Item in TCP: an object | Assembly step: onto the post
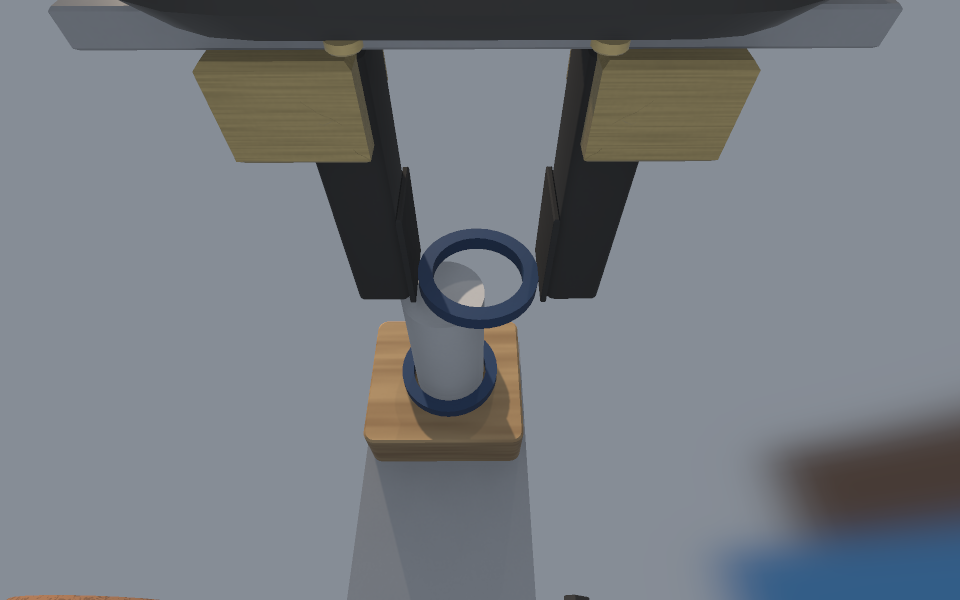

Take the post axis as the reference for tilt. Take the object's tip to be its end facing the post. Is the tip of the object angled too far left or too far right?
Too far left
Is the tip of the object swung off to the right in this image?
No.
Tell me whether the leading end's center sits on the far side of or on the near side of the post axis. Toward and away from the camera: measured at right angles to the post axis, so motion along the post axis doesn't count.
Far side
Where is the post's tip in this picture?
(442, 293)
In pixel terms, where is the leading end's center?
(477, 281)
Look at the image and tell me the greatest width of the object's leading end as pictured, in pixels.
117
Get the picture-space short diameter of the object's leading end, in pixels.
90
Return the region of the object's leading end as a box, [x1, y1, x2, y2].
[419, 239, 536, 329]
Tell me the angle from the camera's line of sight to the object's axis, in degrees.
40
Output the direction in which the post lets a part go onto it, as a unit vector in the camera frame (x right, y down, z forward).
[0.00, 0.60, 0.80]
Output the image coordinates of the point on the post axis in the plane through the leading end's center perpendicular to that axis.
(442, 291)
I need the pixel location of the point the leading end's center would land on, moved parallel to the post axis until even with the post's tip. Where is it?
(477, 282)
